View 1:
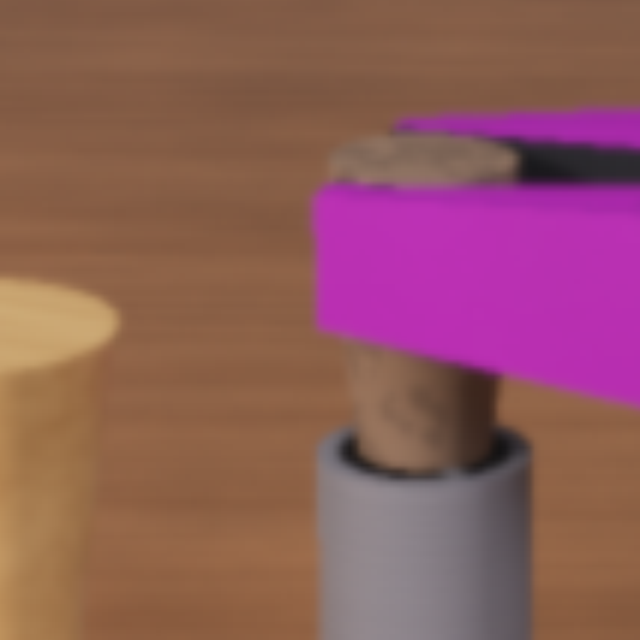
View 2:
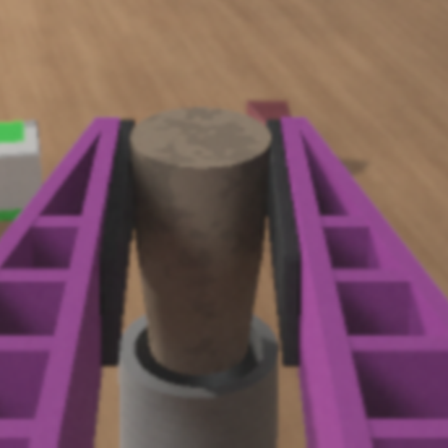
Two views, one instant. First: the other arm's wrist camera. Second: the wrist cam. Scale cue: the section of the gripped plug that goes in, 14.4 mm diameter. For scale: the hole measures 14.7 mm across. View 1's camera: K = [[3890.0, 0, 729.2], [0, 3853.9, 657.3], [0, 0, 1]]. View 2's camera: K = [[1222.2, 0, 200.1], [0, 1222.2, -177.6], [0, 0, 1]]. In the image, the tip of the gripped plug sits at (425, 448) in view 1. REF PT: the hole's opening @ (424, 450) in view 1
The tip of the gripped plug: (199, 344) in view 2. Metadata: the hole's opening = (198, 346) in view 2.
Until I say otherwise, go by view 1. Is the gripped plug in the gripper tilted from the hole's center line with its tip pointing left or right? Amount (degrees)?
0°
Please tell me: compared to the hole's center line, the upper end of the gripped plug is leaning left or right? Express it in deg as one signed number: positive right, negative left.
0
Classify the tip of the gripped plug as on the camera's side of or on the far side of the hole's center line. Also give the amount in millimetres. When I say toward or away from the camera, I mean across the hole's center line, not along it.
0.0 mm
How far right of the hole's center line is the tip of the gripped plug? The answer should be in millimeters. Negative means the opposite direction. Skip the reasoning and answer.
0.0
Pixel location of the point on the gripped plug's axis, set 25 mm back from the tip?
(422, 159)
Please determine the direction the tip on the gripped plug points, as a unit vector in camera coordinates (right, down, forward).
[-0.02, 0.92, 0.39]
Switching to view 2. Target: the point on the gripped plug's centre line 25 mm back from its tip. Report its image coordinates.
(200, 136)
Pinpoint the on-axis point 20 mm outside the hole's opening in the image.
(198, 181)
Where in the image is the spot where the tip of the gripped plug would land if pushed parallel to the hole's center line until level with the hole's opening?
(199, 346)
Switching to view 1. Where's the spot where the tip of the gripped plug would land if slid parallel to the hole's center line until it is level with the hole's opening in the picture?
(425, 450)
